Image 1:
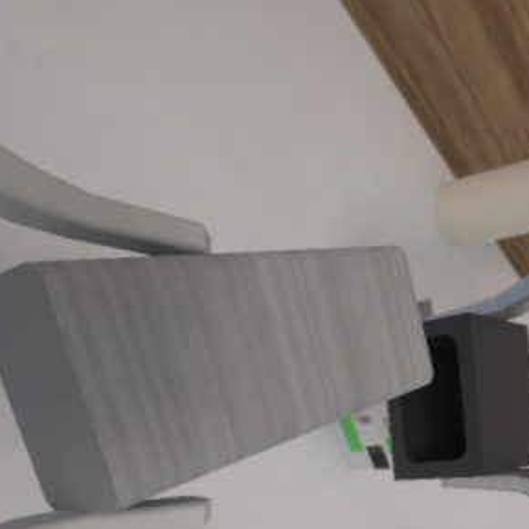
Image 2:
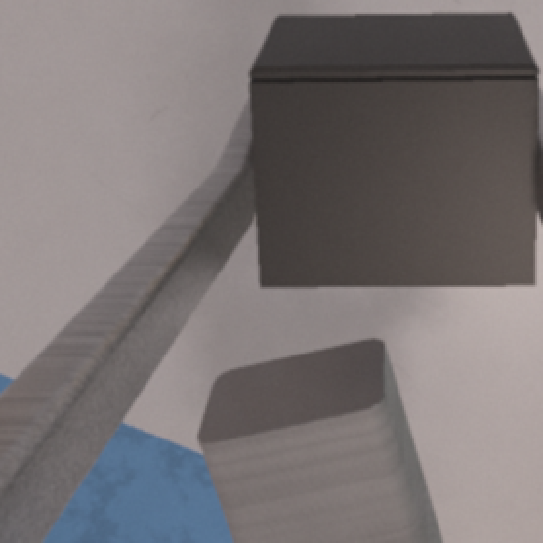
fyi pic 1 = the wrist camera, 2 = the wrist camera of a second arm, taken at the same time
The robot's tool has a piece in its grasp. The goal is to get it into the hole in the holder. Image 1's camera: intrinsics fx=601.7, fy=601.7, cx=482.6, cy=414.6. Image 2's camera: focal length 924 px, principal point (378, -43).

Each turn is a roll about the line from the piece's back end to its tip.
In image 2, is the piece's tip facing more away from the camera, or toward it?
toward
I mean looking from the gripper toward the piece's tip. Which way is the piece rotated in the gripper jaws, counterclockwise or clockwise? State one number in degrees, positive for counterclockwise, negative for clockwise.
+5
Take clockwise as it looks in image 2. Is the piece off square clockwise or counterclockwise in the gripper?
clockwise
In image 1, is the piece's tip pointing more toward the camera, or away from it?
away
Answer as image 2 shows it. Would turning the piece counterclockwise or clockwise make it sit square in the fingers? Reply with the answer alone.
counterclockwise
